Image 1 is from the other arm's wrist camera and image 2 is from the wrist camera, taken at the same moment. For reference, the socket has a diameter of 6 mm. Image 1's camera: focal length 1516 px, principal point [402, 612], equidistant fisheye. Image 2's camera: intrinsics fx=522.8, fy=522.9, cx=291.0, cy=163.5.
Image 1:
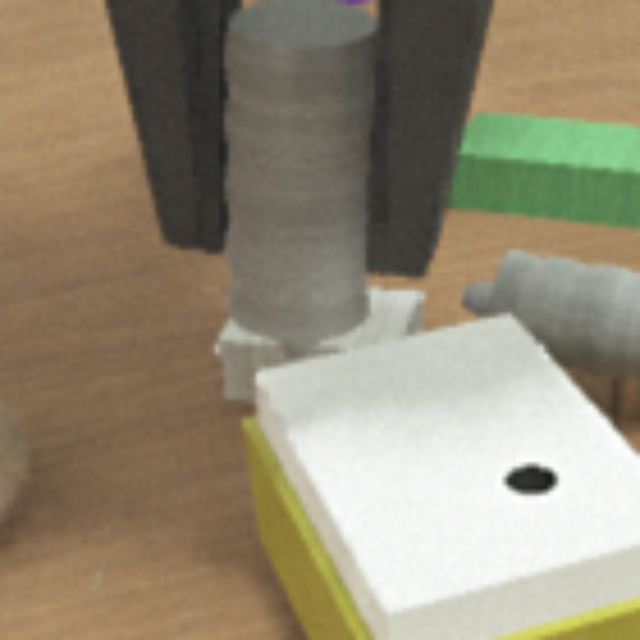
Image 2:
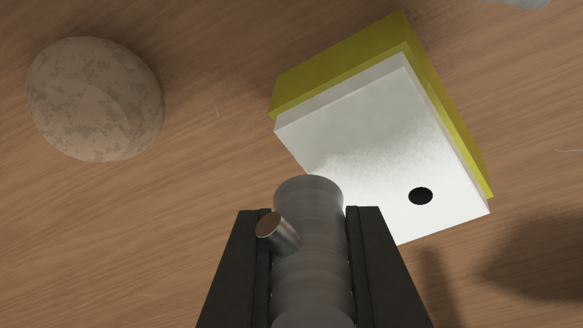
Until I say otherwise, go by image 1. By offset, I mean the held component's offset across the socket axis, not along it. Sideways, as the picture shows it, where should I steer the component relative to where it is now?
Further right

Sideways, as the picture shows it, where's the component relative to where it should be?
Too far left

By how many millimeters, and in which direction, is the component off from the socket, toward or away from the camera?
15 mm away from the camera

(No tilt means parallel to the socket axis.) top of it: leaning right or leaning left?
right

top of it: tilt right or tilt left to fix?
left

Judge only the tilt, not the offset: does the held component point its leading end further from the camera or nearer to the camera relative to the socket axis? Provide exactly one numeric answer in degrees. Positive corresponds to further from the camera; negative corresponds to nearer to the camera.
1
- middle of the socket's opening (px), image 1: [531, 480]
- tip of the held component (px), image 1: [297, 352]
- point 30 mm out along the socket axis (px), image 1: [529, 220]
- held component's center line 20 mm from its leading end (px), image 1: [300, 189]
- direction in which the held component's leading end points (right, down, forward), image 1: [-0.05, 0.74, 0.67]
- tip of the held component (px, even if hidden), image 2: [307, 183]
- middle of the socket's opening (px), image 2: [420, 196]
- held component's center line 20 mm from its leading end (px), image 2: [309, 249]
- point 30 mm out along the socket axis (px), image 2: [433, 296]
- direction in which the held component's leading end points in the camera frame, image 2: [0.00, -0.62, 0.78]
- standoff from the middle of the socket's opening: 8 mm
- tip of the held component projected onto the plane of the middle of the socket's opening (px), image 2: [310, 161]
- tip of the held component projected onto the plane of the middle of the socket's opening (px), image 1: [304, 413]
